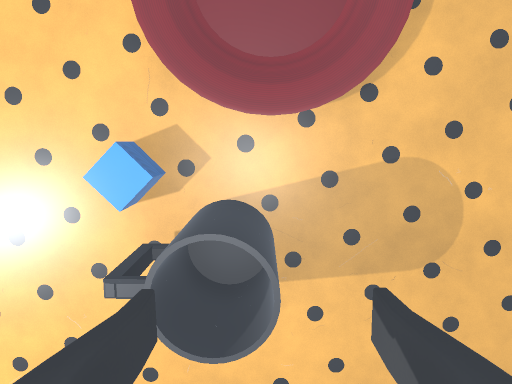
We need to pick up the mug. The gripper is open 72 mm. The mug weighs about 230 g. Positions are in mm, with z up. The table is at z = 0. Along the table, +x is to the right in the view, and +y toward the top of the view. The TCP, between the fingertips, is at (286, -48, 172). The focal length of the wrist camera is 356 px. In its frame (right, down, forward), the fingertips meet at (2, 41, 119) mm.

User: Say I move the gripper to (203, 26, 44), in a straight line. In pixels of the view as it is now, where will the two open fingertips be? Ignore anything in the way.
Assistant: (83, 116) and (191, 114)

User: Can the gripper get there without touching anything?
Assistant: Yes
